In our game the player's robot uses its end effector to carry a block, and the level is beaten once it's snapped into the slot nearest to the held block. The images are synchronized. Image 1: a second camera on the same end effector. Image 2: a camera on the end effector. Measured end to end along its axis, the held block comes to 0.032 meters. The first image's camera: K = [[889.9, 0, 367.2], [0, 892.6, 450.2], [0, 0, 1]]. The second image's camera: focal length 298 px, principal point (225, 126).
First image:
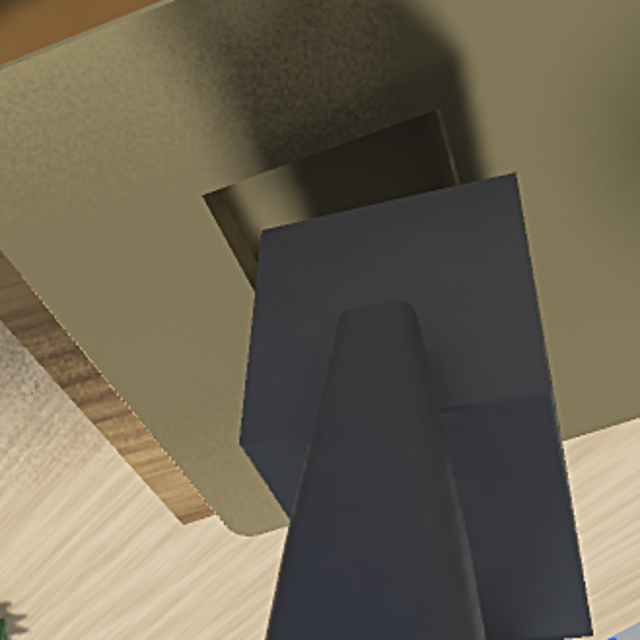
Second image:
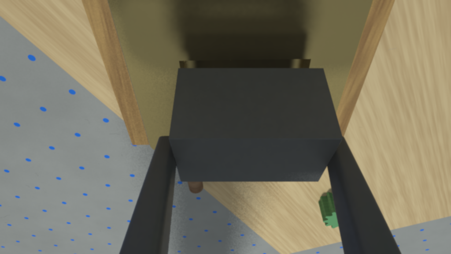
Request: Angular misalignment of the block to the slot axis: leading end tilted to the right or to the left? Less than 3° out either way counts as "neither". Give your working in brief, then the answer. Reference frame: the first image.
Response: Leading end at (434, 354)
10 mm back along its center line: (437, 411)
If it were straight, that would be at (449, 408)
The difference has a component of 12.5 px to the left
At about 7.71 px/mm, that's 12.5 / 7.71 = 1.6 mm
Its tail end leans asin(1.6 / 10) = 9° that way, so its leading end points to the right
So: right
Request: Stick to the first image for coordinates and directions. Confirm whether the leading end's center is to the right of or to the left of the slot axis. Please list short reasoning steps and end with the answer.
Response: Leading end at (434, 354), slot at (380, 308)
Gap along the axis ≈ 10.8 mm
Pushed straight in, it lands at (419, 301)
Its miss has a component of 38.9 px to the right
Scale that way ≈ 6.95 px/mm
Offset = 38.9 / 6.95 = 5.6 mm
So: right
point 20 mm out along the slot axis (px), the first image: (406, 411)
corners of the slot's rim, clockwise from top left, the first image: (201, 195), (440, 108), (513, 392), (339, 447)
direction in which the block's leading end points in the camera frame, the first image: [0.00, -0.81, 0.59]
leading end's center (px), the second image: (248, 95)
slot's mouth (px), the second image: (243, 89)
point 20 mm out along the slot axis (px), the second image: (245, 120)
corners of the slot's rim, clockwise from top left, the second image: (179, 60), (311, 58), (299, 114), (187, 115)
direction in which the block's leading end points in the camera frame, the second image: [0.00, -0.81, 0.59]
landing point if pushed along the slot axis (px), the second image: (246, 79)
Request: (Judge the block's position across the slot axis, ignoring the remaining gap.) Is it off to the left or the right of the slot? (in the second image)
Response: right
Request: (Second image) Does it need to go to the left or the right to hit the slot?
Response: left
